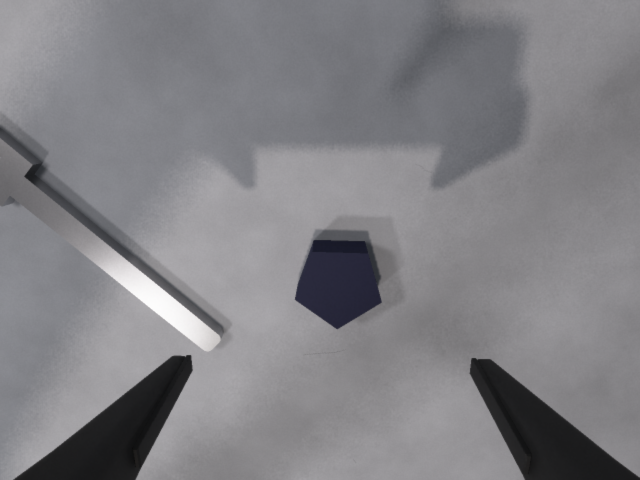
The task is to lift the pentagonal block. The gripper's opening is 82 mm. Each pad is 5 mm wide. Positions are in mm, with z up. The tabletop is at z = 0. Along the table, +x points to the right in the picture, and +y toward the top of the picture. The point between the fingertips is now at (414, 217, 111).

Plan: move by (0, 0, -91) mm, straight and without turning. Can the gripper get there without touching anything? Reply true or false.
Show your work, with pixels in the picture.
Path of the gripper's tip: (330, 363) to (330, 259)
Height above the table: 111 mm to 19 mm
Nothing is in the way.
Answer: true

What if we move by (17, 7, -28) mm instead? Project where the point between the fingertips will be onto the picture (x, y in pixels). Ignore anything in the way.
(379, 301)

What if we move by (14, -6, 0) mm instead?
(378, 381)

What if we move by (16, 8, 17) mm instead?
(394, 376)
